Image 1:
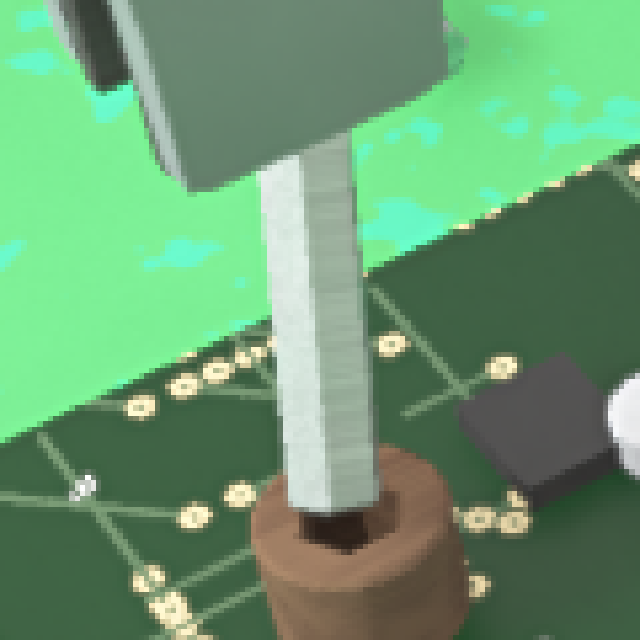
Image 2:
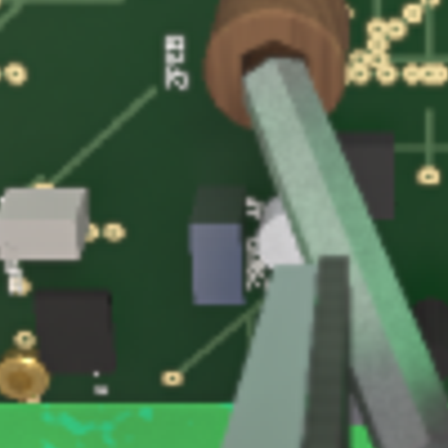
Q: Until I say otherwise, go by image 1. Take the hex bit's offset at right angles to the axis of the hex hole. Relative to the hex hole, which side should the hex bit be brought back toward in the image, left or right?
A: Right

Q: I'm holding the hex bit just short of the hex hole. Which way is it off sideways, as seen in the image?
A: Left.

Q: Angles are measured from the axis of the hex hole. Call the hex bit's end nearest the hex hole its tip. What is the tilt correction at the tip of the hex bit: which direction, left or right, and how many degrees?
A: Right, 9°

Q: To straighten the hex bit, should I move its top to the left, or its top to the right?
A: Top to the left

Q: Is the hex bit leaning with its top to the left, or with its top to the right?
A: Top to the right

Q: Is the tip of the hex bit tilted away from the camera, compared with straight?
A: No
